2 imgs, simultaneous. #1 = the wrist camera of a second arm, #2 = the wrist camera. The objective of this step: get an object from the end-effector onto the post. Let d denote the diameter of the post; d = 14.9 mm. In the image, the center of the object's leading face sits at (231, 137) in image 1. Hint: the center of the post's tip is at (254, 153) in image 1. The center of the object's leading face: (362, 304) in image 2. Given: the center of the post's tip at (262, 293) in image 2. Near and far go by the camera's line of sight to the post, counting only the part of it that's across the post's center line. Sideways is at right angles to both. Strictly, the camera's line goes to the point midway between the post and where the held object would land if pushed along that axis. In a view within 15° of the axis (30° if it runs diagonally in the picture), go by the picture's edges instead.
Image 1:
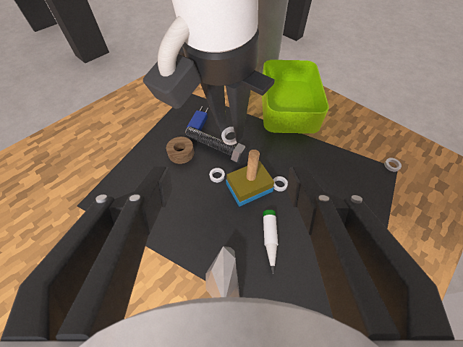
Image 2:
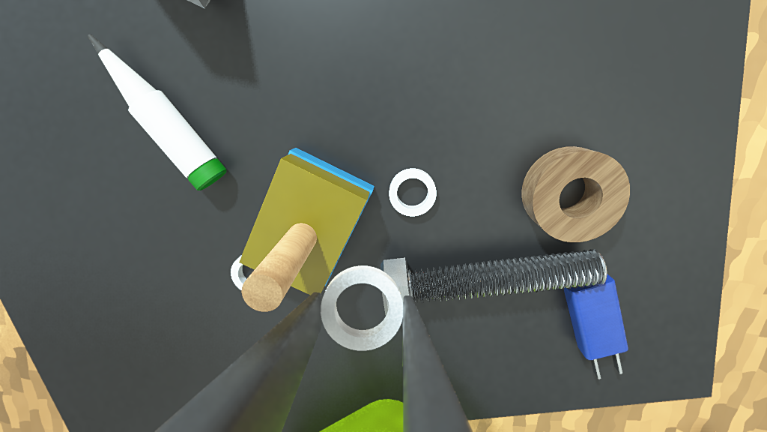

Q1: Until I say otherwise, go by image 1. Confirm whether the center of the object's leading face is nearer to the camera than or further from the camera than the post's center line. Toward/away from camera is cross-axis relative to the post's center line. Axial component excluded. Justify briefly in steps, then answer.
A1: Image 1: leading end at (231, 137), post at (254, 153)
Image 2: leading end at (362, 304), post at (262, 293)
Let g be the gap along the axis, d the offset away from image 1's camera, and s the offset to the right in image 1
s ≈ -32.9 mm
In image 1 it looks 18.6 mm out along the axis: 0.62 g + 0.78 d + 0.06 s = 18.6
In image 2 it looks 28.5 mm across the axis (right is positive): 0.93 d - 0.36 s = 28.5
Solving: g = 10.7 mm, d = 17.9 mm
Answer: Further
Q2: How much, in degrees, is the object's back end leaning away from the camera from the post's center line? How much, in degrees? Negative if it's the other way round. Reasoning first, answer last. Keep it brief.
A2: Leading end at (231, 137)
10 mm back along its center line: (230, 133)
If it were straight, that would be at (231, 132)
The difference has a component of 0.9 px nearer to the camera
At about 0.55 px/mm, that's 0.9 / 0.55 = 1.6 mm
Its back end leans asin(1.6 / 10) = 9° that way, so its leading end points further from the camera
Answer: -9
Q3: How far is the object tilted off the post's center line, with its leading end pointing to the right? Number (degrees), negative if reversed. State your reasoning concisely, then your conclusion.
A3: Leading end at (231, 137)
10 mm back along its center line: (230, 133)
If it were straight, that would be at (231, 132)
The difference has a component of 1.4 px to the left
At about 0.74 px/mm, that's 1.4 / 0.74 = 1.9 mm
Its back end leans asin(1.9 / 10) = 11° that way, so its leading end points to the right
Answer: 11
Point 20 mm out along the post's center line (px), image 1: (255, 144)
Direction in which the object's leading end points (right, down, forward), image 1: [0.19, 0.42, 0.89]
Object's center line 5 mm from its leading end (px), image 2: (362, 309)
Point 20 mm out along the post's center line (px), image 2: (239, 324)
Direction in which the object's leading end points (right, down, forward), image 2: [-0.03, -0.07, 1.00]
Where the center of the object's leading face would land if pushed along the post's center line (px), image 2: (365, 288)
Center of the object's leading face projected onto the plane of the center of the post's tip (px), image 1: (231, 142)
